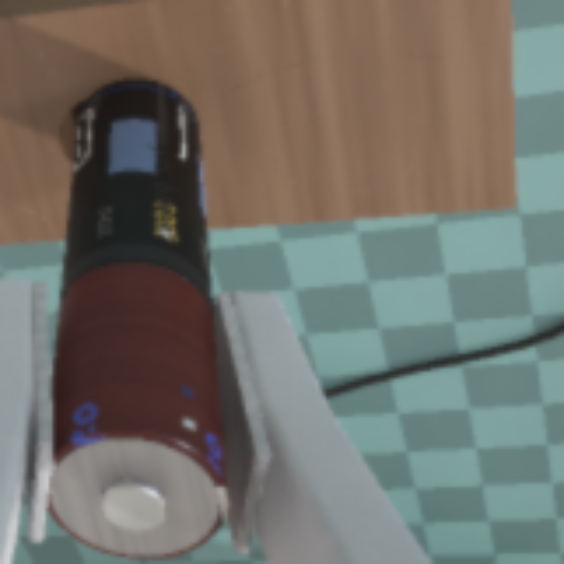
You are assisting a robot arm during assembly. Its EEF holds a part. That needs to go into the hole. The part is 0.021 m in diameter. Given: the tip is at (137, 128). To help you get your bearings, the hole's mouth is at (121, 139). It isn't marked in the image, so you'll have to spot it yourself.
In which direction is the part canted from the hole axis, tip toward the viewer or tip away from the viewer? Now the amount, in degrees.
8.2° away
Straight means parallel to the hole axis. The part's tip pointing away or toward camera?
away
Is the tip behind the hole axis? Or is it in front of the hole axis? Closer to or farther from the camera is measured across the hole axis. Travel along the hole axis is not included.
In front
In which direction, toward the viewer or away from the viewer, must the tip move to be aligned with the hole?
Away
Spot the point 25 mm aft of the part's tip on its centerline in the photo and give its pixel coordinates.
(136, 226)
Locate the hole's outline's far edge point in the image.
(120, 183)
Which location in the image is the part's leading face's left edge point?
(77, 125)
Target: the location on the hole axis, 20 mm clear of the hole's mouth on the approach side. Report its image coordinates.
(117, 228)
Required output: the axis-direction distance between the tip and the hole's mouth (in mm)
1.5
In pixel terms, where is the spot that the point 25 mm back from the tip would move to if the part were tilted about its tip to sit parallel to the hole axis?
(135, 244)
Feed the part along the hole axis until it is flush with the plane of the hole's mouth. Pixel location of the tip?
(137, 122)
